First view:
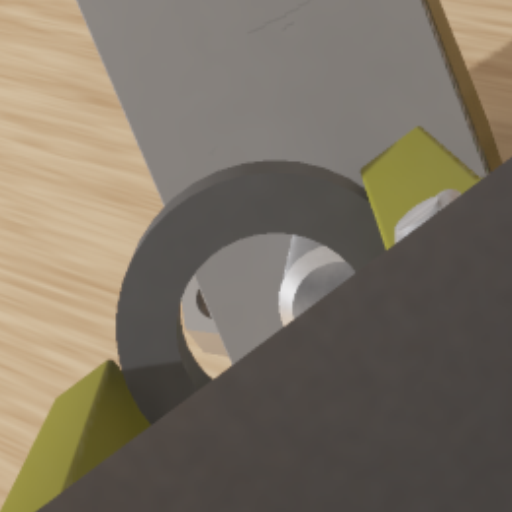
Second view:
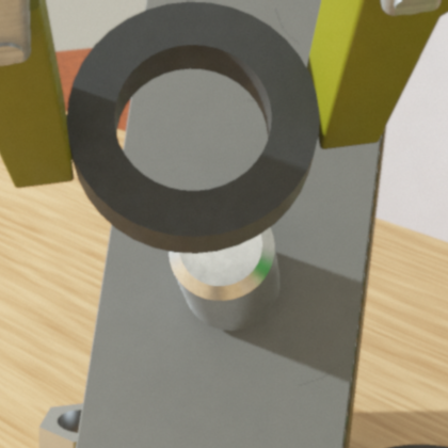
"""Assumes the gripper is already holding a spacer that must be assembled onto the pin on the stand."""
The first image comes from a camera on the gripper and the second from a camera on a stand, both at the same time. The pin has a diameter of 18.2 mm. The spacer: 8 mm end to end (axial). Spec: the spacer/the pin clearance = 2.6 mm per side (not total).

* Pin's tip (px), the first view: (342, 309)
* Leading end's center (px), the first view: (275, 310)
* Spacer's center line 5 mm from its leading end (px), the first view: (275, 322)
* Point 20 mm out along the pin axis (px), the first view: (336, 369)
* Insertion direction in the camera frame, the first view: [0.09, -0.25, 0.96]
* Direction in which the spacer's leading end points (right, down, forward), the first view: [0.00, -0.16, 0.99]
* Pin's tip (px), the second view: (220, 245)
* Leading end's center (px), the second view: (192, 138)
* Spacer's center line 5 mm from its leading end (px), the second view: (192, 125)
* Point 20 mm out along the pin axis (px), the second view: (209, 208)
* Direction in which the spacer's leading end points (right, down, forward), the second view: [0.01, 0.22, 0.97]
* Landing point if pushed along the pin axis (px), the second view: (205, 184)
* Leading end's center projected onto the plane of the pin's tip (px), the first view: (288, 252)

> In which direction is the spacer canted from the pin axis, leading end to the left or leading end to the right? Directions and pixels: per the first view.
Left

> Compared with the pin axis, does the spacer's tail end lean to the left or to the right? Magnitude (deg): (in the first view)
Right, 4°

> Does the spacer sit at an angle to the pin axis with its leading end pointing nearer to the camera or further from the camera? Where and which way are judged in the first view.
Further

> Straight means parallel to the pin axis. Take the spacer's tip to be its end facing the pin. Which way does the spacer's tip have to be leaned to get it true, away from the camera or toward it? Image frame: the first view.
Toward

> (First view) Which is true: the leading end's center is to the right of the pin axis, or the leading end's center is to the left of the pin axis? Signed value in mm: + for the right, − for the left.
-8.7

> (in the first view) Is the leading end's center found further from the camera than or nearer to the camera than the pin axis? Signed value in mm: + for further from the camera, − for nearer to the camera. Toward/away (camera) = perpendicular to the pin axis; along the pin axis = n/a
-7.1

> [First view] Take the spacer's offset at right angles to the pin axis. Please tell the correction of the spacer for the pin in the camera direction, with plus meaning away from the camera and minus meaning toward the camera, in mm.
+7.1 mm
